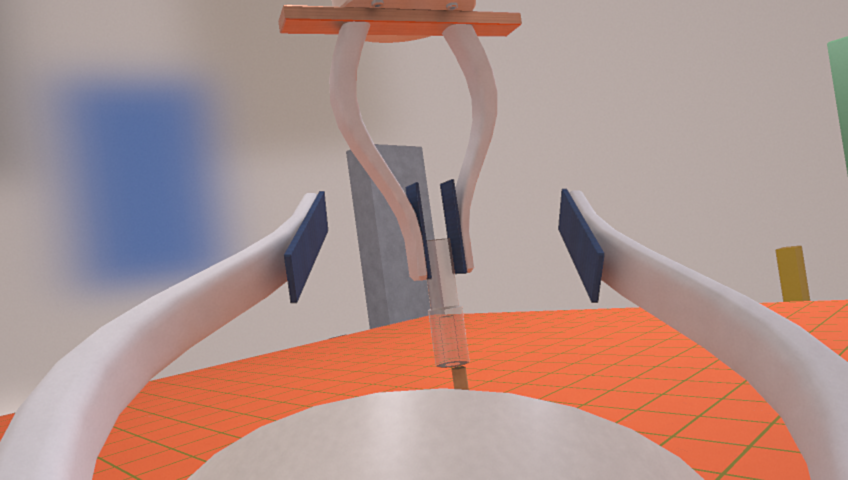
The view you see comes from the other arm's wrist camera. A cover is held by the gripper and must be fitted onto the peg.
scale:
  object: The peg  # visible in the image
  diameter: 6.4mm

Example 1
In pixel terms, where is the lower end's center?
(452, 364)

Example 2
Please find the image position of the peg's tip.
(458, 367)

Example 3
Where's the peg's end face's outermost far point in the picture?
(458, 366)

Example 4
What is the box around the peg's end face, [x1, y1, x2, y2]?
[451, 366, 465, 369]

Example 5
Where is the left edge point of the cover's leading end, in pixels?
(435, 366)

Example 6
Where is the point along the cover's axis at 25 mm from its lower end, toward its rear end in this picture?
(445, 307)

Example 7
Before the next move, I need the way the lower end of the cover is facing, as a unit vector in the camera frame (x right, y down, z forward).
[0.13, 0.99, -0.04]

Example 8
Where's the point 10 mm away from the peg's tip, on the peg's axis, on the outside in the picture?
(455, 345)

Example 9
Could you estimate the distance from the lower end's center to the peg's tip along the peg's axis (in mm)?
1.9

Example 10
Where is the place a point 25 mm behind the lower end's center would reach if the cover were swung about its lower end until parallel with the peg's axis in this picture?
(444, 307)

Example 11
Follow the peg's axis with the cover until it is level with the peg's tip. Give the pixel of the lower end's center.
(453, 368)

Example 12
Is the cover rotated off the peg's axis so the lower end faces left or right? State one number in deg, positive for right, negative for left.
0

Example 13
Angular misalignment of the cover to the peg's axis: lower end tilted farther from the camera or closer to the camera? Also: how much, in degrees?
1° closer
